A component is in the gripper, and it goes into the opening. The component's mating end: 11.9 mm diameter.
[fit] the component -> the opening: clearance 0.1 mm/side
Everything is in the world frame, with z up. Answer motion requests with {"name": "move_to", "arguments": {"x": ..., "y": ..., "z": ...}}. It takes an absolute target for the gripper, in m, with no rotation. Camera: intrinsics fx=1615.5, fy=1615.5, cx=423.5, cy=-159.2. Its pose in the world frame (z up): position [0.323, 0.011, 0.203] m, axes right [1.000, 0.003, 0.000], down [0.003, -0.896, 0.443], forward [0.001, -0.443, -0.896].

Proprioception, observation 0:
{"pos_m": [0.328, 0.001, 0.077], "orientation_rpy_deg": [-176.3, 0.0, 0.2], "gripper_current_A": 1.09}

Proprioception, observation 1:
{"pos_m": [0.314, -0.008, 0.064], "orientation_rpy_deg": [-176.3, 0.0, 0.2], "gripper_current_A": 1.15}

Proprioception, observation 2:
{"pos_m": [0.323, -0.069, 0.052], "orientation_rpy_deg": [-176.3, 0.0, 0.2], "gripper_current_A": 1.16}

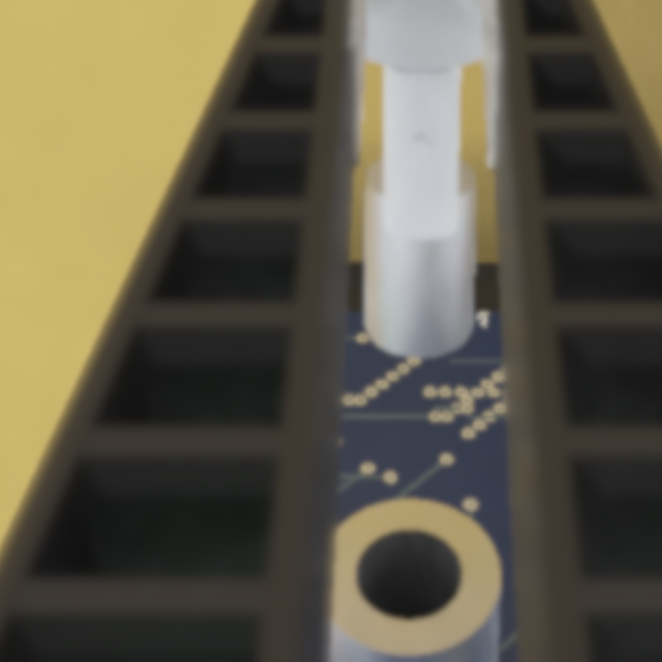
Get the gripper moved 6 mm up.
{"name": "move_to", "arguments": {"x": 0.323, "y": -0.069, "z": 0.058}}
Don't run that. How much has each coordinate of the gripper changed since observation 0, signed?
[-0.005, -0.070, -0.025]
